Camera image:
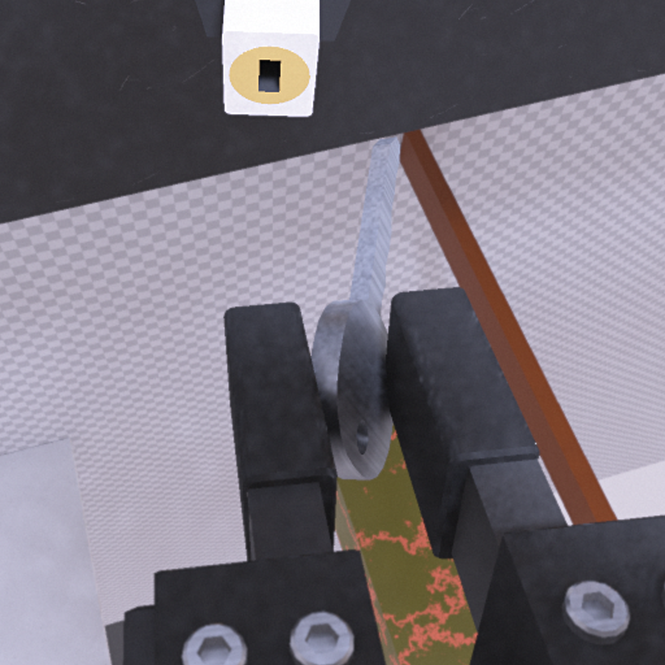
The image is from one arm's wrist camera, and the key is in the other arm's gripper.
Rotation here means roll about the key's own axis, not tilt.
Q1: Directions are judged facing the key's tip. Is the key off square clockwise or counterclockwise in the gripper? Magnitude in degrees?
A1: Clockwise, 25°
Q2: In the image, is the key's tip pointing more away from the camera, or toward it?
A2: Away
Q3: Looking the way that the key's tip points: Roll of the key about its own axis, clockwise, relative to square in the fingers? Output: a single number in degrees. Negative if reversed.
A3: -25
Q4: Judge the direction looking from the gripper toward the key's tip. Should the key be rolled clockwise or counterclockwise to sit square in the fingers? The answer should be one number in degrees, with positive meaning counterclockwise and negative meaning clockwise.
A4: -25
